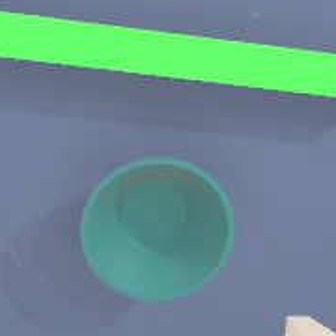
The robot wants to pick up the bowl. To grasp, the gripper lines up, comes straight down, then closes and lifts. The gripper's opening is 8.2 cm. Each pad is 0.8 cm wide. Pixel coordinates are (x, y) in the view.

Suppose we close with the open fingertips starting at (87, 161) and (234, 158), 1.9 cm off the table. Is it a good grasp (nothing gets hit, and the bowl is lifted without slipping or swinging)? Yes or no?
No
